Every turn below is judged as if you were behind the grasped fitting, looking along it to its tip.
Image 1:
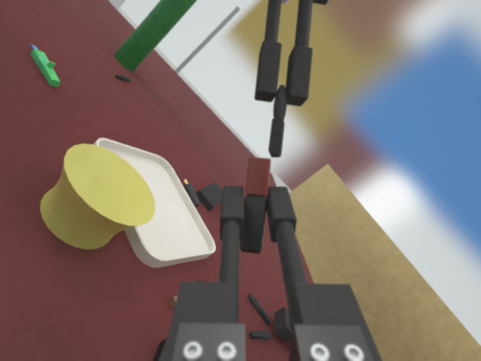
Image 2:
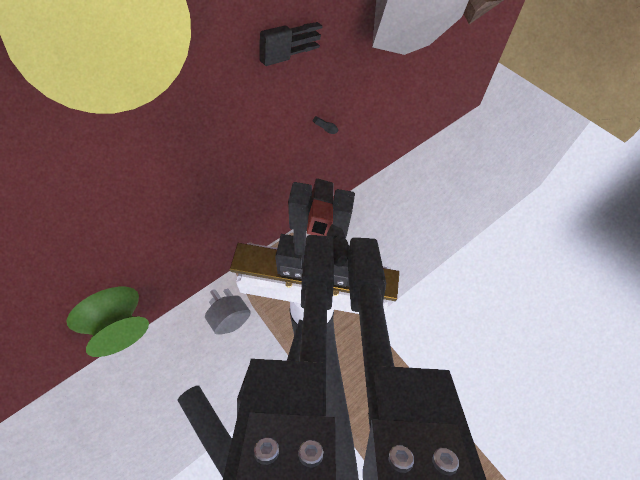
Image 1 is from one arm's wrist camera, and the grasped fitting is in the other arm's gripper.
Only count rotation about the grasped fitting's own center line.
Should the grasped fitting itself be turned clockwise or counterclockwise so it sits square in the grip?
Counterclockwise
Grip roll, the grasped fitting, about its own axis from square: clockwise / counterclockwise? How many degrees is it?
Clockwise, 23°
